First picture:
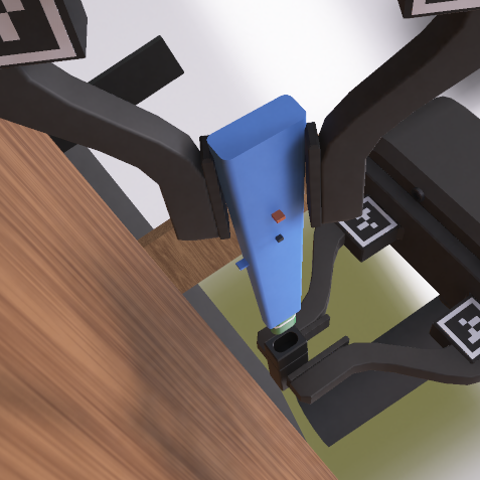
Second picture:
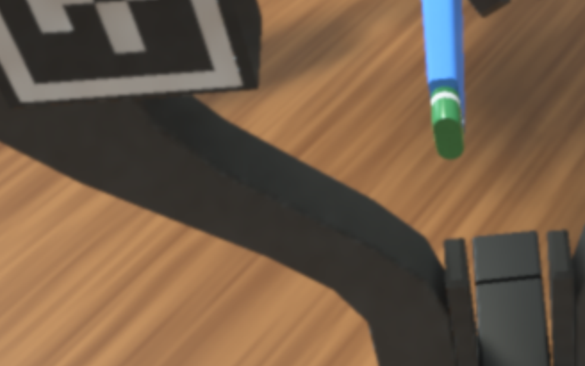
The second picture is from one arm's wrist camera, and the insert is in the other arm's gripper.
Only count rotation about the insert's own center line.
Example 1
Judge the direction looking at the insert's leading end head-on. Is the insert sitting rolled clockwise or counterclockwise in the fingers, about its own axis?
Clockwise
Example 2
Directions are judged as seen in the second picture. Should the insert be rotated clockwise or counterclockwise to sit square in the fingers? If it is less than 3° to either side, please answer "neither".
Counterclockwise
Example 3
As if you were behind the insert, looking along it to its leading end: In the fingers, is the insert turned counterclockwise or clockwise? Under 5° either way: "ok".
Counterclockwise
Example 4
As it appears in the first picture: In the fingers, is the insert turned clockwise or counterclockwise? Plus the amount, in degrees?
Counterclockwise, 28°
